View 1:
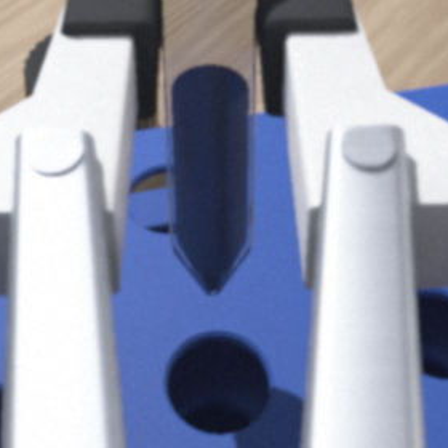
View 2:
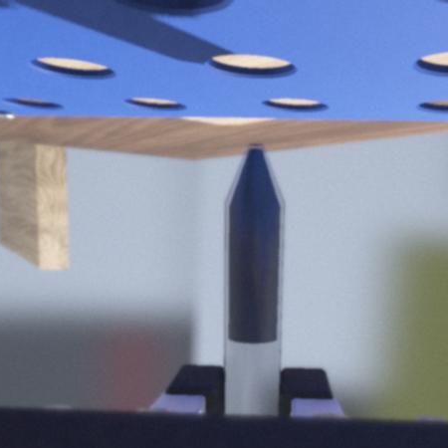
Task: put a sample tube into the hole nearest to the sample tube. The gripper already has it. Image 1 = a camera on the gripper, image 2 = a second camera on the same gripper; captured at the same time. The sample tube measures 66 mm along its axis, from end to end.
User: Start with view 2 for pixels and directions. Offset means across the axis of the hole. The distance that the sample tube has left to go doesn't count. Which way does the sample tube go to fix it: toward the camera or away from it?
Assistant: Toward the camera, 6 mm.
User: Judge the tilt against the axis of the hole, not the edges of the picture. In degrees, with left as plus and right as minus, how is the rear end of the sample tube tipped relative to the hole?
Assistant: -2.5°
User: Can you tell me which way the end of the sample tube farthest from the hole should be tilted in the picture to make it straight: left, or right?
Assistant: Left
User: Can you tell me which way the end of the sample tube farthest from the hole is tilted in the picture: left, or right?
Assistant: Right
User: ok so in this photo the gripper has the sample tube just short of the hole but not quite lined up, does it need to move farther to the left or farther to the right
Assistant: farther to the left
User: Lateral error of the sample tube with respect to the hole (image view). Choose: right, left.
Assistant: Right
